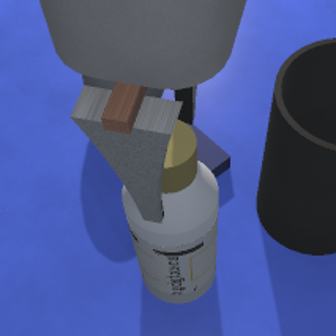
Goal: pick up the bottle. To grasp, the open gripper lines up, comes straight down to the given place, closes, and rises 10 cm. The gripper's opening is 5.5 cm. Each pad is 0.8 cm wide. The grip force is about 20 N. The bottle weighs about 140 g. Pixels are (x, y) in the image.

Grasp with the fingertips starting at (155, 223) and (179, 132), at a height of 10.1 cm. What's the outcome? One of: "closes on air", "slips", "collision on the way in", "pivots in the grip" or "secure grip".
secure grip
